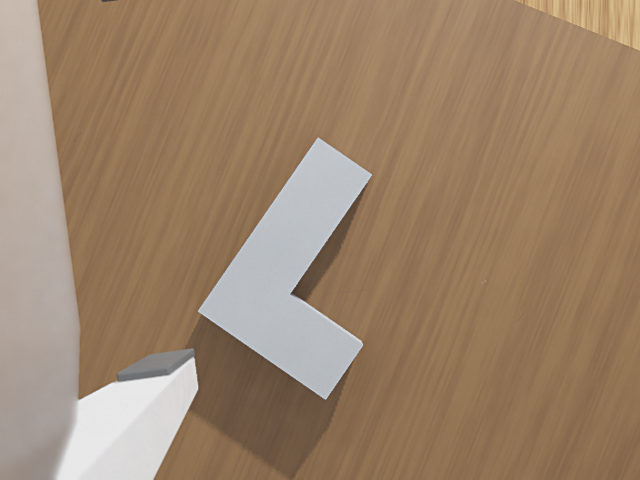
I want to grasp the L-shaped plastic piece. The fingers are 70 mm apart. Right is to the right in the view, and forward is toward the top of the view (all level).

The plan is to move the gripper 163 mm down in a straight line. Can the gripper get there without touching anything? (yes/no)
no
